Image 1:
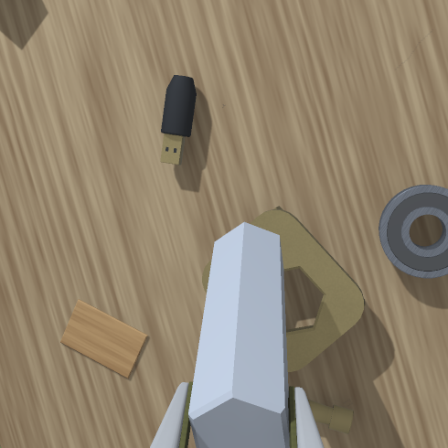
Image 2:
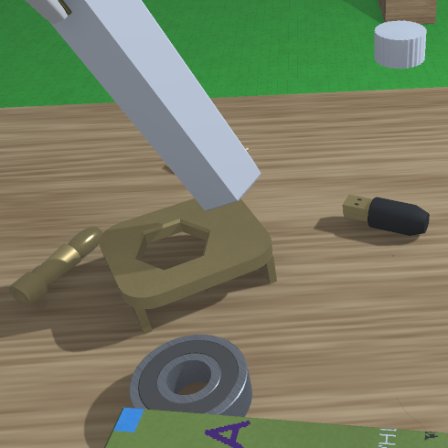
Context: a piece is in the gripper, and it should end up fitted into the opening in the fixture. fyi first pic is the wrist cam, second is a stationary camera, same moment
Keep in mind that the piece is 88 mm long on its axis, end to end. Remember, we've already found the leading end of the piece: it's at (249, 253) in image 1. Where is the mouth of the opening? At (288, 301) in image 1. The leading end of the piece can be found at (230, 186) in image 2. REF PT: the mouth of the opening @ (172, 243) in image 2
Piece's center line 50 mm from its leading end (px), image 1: (244, 338)
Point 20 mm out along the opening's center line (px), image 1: (282, 313)
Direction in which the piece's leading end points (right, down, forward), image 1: [0.06, -0.47, 0.88]
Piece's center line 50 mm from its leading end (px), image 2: (140, 66)
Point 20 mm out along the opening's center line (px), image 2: (159, 199)
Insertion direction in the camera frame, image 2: [0.01, 0.73, 0.68]
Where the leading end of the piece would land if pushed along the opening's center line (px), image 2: (238, 229)
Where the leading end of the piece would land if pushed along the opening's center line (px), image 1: (257, 246)
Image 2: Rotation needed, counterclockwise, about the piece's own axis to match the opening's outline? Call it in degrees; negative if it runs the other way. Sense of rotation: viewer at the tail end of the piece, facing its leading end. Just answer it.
-22
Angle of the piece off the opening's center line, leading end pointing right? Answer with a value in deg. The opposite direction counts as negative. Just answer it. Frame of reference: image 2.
24
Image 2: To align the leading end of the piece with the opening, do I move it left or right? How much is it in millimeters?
Left, 25.0 mm
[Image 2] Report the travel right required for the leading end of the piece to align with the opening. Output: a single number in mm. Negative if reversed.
-25.0
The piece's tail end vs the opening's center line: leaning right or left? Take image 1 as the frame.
Right
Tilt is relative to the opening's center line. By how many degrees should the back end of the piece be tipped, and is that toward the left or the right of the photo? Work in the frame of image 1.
7°, toward the left.
